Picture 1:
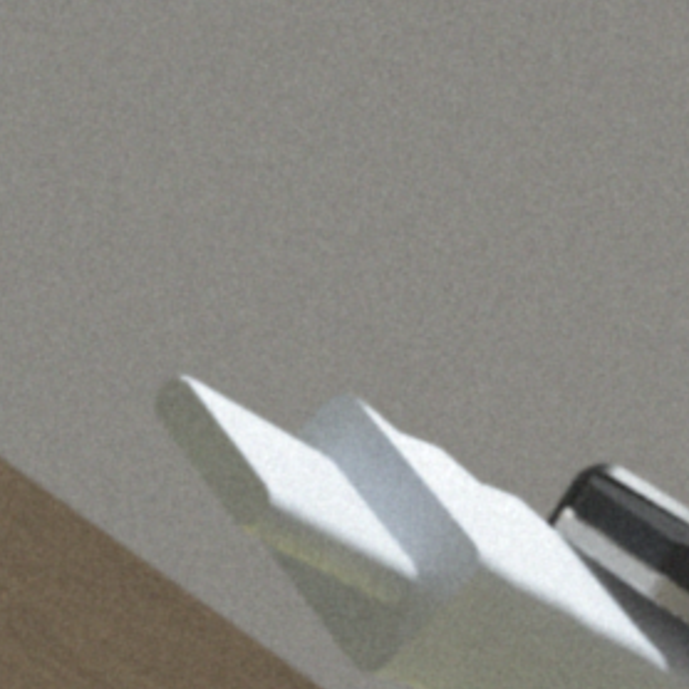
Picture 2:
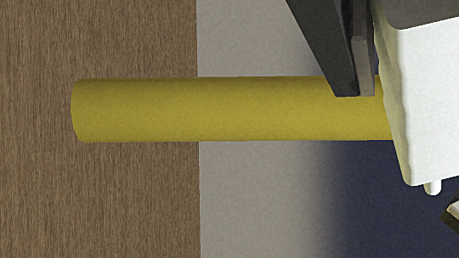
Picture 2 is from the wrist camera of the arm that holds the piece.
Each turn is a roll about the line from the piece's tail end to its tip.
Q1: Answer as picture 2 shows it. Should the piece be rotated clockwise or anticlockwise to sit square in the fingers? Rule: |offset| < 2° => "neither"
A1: clockwise

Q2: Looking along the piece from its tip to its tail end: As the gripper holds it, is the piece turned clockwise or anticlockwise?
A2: clockwise

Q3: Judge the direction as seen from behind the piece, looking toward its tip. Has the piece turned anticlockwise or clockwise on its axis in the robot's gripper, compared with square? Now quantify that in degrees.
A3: anticlockwise, 12°

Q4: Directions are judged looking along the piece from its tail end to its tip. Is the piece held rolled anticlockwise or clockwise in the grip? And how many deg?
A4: anticlockwise, 12°
